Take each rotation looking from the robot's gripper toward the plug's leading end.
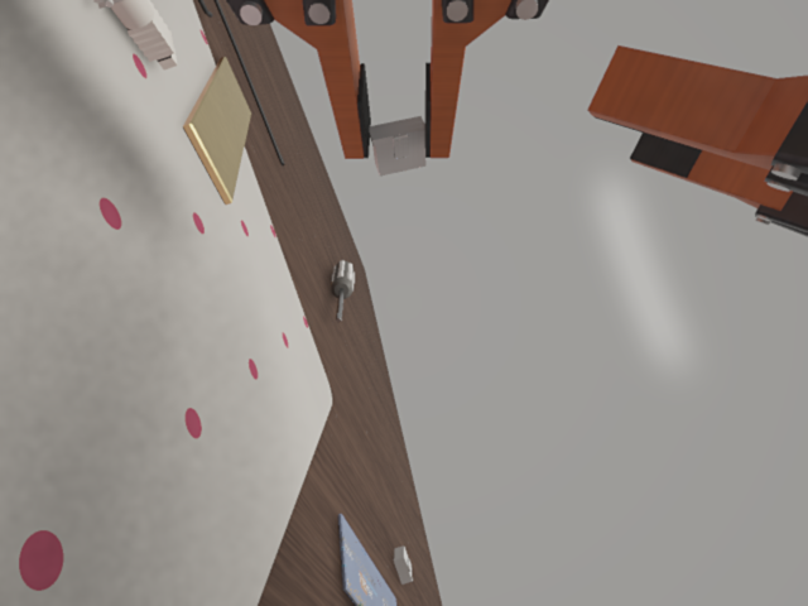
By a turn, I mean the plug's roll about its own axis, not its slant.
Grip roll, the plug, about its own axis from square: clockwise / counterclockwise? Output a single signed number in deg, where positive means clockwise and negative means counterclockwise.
-15
